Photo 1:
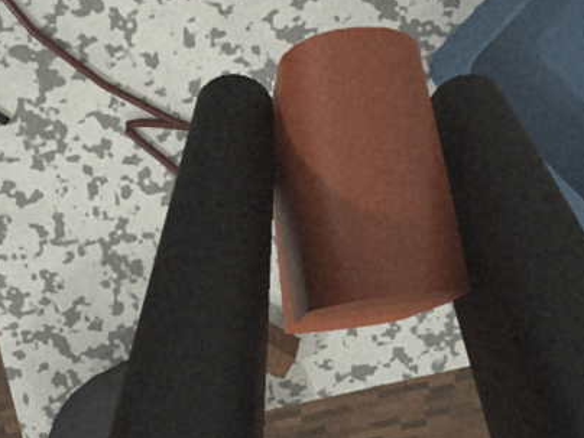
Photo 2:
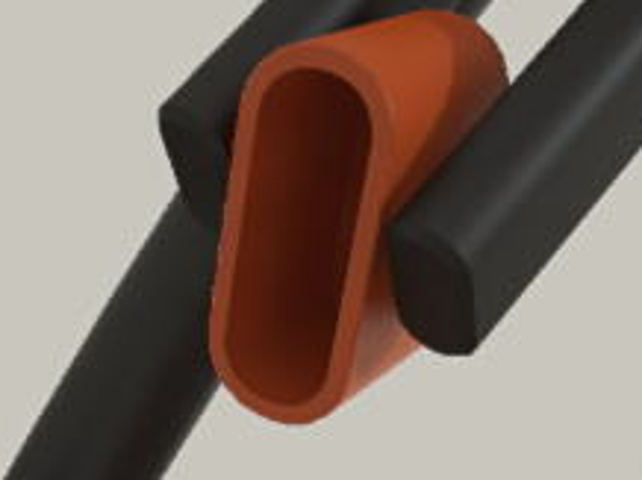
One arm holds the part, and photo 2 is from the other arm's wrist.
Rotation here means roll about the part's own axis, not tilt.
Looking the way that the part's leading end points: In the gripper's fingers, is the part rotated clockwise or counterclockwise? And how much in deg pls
clockwise, 6°

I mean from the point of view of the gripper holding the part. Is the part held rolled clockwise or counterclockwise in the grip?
clockwise

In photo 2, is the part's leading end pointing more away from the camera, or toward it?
toward

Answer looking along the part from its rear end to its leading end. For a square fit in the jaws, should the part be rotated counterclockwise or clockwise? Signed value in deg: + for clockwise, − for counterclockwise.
-6

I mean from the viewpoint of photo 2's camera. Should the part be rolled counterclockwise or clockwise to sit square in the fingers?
clockwise
